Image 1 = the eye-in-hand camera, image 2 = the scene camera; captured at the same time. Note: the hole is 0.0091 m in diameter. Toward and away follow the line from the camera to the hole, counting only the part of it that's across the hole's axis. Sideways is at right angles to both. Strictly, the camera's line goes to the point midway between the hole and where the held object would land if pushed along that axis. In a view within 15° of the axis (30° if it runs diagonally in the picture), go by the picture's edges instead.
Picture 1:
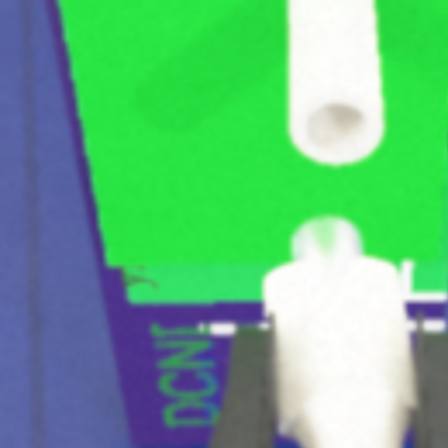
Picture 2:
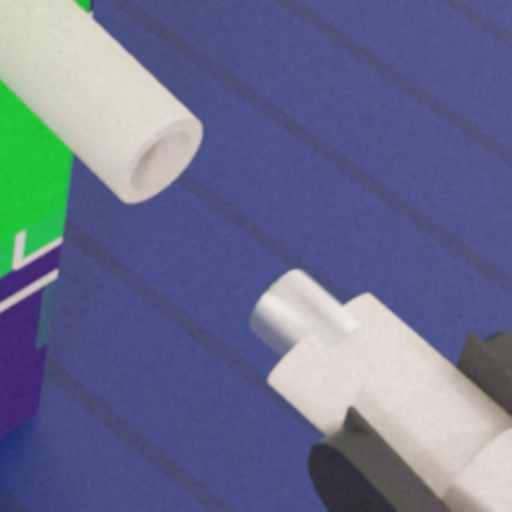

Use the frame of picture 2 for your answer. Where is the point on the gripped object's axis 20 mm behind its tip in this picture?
(408, 416)

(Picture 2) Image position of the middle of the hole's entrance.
(160, 160)

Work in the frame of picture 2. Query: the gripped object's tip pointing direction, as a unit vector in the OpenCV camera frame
[-0.68, -0.61, 0.40]

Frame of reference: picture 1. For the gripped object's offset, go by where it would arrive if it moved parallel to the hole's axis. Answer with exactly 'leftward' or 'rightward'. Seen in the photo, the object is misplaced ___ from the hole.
leftward

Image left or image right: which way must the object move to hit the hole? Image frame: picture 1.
Image right

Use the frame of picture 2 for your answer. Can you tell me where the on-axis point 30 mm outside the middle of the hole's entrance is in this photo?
(335, 332)

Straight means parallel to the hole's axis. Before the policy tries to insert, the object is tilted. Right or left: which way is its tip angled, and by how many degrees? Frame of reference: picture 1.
Left, 4 degrees

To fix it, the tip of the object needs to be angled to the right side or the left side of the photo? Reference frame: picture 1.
It needs to be angled to the right side.

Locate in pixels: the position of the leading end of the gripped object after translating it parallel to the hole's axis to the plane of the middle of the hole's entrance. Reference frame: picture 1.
(322, 130)

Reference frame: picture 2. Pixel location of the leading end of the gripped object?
(275, 298)

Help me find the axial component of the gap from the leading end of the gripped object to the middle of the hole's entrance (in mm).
22.4

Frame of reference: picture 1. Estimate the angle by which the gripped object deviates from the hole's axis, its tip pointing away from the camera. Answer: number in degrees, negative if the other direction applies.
-2

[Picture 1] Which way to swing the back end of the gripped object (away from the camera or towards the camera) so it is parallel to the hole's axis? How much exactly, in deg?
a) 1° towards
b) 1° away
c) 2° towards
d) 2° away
c

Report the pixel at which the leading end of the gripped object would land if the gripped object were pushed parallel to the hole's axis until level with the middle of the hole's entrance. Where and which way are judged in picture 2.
(146, 171)

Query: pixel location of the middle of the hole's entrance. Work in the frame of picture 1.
(336, 128)

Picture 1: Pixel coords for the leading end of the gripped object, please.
(325, 240)

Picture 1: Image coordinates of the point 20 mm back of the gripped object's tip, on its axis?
(342, 359)
